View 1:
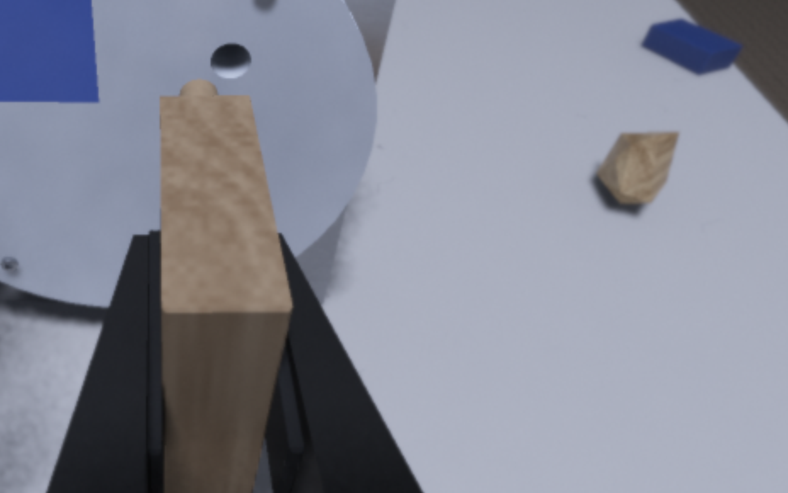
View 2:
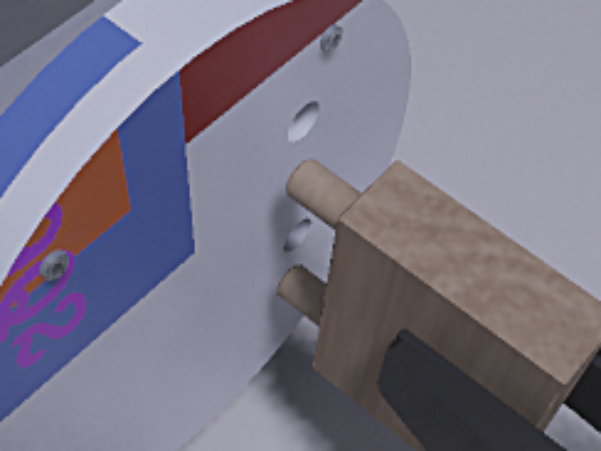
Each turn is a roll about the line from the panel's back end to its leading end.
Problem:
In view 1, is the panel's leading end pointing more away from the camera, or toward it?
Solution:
Away
